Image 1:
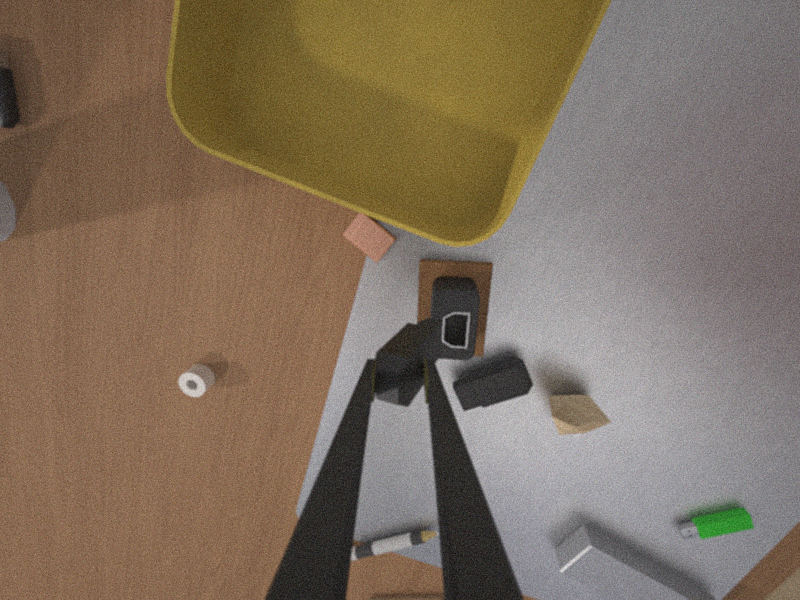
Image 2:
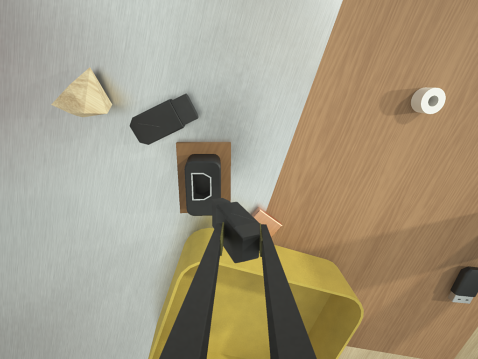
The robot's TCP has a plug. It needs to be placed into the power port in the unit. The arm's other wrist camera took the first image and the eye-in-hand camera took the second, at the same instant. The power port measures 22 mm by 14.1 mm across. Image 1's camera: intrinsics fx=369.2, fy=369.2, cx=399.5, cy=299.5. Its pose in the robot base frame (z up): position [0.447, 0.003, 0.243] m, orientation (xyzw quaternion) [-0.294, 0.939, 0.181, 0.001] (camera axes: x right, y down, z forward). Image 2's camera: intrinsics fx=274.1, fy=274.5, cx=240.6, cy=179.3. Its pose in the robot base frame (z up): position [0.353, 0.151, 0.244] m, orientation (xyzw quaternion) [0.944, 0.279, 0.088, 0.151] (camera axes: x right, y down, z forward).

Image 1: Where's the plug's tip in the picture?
(430, 335)

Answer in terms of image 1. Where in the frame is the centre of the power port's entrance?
(455, 330)

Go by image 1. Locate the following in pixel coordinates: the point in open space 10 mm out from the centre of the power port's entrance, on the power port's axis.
(455, 337)

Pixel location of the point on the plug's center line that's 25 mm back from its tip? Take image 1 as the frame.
(412, 356)

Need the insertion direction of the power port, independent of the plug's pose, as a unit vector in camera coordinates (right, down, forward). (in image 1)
[0.11, -0.34, 0.93]

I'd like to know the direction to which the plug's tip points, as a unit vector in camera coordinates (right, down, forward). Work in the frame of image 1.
[0.42, -0.32, 0.85]

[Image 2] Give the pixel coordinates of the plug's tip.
(220, 211)

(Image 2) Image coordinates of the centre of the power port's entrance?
(201, 186)

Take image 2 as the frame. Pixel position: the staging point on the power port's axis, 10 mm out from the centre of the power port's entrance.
(200, 191)

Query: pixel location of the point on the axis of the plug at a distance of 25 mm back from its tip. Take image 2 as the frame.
(233, 226)

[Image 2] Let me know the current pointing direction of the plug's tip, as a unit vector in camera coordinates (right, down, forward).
[-0.39, -0.30, 0.87]

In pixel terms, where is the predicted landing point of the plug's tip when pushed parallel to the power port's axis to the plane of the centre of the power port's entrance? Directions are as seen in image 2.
(220, 196)

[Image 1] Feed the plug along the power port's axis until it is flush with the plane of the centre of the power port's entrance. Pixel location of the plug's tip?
(431, 316)

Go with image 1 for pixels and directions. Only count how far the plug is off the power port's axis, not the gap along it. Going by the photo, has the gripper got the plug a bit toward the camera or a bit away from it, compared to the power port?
A bit toward the camera, 9.6 mm.

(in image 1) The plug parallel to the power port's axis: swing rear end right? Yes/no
Yes

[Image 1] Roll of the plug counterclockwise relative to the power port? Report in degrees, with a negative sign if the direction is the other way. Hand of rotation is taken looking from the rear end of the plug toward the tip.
0

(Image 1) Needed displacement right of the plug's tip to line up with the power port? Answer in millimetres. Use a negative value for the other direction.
14.6

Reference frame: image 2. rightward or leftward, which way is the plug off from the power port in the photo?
rightward

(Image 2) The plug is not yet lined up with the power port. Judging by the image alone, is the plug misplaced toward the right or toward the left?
Toward the right
